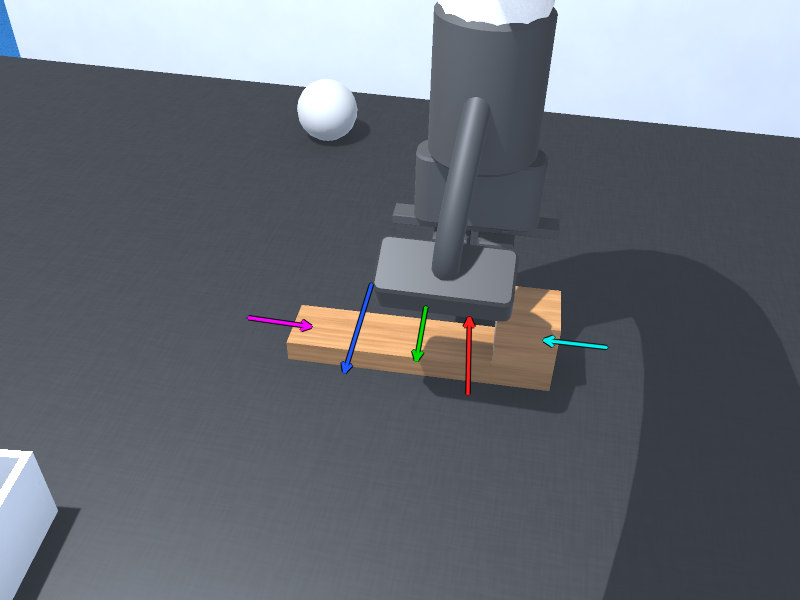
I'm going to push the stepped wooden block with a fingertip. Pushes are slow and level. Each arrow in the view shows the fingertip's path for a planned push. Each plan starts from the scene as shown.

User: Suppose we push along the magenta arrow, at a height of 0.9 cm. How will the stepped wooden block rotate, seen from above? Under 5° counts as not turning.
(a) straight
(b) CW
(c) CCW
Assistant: a

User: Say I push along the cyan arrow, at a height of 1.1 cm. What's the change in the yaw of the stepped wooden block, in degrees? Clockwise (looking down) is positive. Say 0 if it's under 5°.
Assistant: 0

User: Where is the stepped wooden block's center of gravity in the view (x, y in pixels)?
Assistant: [456, 340]
